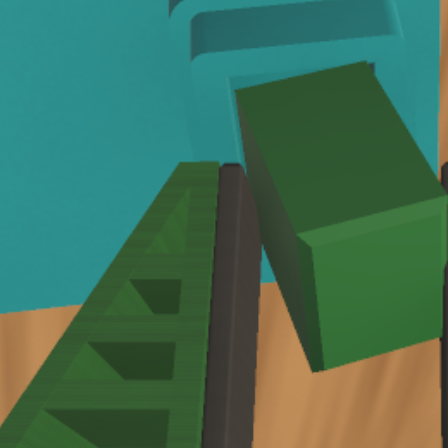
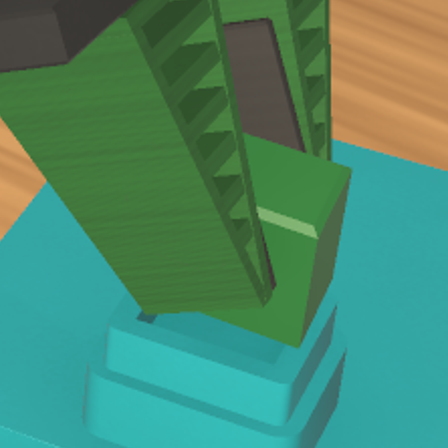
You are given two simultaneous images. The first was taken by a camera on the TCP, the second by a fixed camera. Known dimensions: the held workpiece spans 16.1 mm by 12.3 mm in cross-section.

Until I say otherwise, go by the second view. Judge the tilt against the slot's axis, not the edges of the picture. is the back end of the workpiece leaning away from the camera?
no

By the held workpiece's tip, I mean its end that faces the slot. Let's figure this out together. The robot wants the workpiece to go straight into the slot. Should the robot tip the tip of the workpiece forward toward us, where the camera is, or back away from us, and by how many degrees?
Forward toward us, 12 degrees.

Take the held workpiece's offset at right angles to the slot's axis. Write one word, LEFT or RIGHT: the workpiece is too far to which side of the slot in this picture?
RIGHT

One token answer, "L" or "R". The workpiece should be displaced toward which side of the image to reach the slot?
L

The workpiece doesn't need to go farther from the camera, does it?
Yes, it does.

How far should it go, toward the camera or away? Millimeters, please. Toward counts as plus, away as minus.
-1 mm

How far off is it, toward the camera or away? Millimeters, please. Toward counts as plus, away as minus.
+1 mm
